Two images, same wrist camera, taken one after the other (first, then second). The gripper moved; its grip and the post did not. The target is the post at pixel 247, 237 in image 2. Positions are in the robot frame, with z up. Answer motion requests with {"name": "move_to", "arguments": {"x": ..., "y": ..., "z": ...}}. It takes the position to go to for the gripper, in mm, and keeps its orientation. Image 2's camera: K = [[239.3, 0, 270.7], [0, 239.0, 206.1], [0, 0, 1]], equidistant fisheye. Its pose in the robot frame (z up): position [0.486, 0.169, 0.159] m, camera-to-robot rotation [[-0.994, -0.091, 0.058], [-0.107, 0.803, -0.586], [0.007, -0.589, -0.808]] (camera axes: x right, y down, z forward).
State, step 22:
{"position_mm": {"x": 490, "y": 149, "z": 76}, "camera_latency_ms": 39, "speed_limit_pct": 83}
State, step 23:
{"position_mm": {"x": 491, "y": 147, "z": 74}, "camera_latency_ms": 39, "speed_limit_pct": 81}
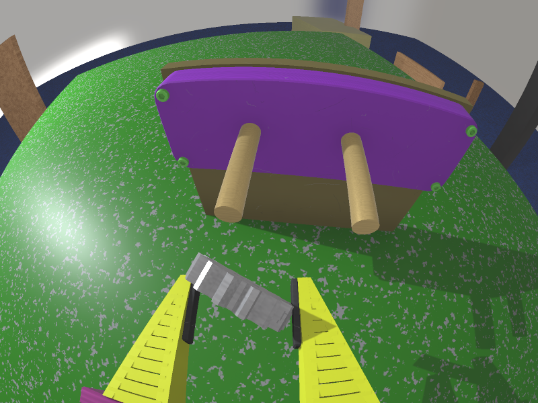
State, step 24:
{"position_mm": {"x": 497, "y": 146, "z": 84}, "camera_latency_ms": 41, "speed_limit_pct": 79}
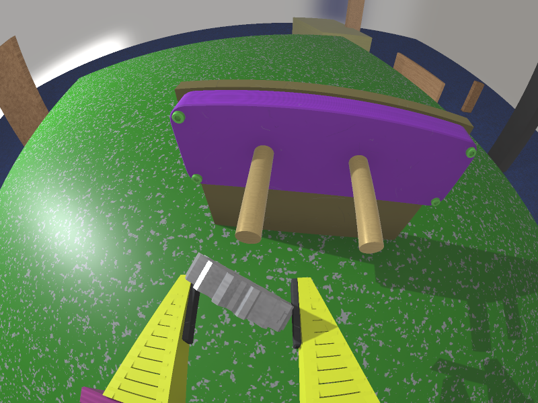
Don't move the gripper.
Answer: {"name": "move_to", "arguments": {"x": 497, "y": 146, "z": 84}}
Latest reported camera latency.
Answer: 41 ms
